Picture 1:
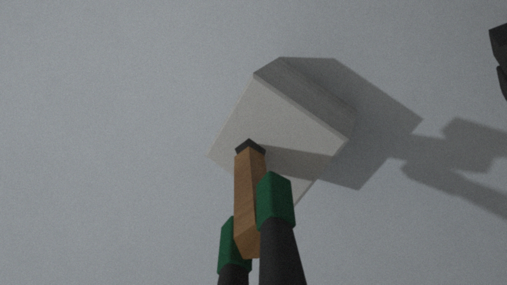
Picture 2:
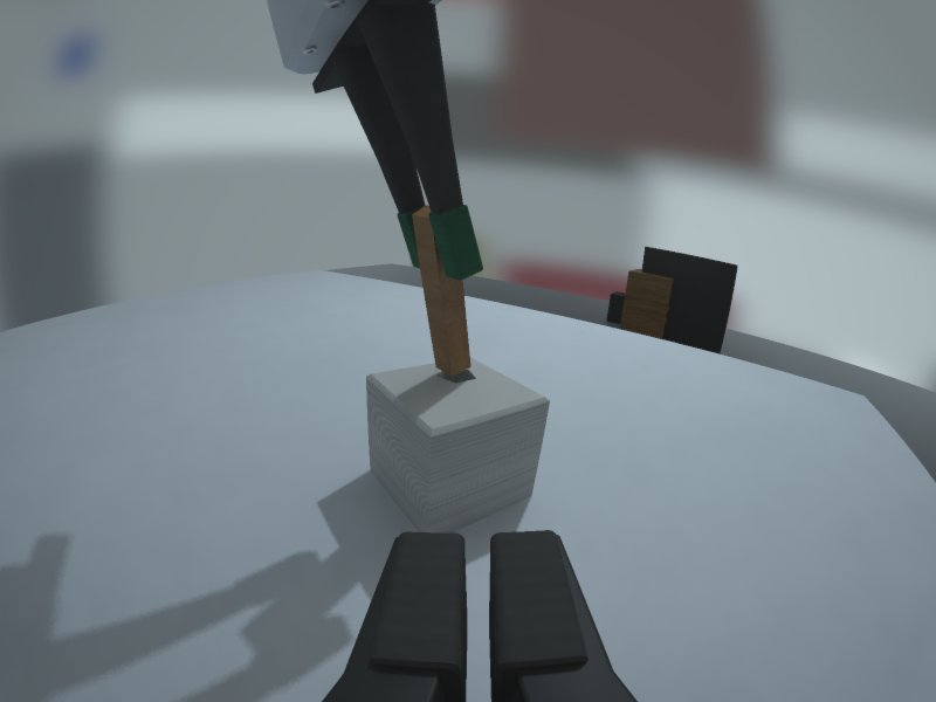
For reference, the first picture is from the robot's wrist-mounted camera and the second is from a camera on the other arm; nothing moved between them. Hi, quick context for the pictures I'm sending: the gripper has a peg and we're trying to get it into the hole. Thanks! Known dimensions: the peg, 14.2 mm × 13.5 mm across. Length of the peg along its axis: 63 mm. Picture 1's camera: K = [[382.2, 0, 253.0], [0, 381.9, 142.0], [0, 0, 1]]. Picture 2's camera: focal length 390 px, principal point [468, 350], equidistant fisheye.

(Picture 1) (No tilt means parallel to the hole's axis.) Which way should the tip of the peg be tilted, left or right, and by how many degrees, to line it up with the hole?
Right, 21 degrees
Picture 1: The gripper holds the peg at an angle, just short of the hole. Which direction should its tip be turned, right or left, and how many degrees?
Right, 21 degrees
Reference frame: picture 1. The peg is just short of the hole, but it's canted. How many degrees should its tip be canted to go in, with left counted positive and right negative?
-21°
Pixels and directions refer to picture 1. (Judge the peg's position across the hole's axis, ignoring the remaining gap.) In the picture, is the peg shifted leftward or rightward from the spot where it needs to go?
It's shifted rightward.
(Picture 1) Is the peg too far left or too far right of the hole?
right
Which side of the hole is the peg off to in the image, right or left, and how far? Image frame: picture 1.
Right, 1 mm
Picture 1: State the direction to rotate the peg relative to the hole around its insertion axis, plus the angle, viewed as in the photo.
counterclockwise, 3°
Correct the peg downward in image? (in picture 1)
No
